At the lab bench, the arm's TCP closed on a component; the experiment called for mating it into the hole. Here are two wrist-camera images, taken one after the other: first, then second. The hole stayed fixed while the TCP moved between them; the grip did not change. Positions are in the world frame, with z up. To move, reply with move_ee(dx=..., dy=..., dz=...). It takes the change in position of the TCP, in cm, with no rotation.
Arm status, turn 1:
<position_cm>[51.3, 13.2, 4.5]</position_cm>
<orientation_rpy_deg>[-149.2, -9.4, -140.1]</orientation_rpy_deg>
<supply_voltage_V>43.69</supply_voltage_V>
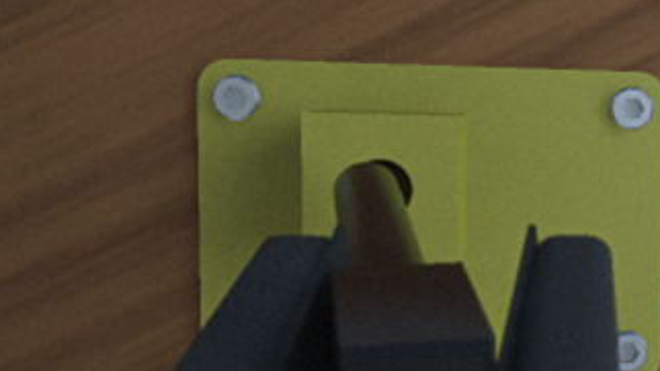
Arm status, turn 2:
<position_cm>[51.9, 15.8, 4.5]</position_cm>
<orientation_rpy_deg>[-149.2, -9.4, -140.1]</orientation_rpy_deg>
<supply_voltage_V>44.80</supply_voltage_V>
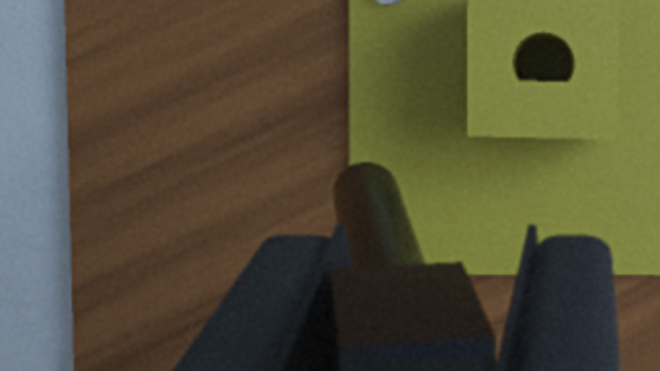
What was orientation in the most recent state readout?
[-149.2, -9.4, -140.1]

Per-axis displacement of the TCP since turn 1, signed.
[0.6, 2.6, 0.0]

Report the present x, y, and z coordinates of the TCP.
[51.9, 15.8, 4.5]
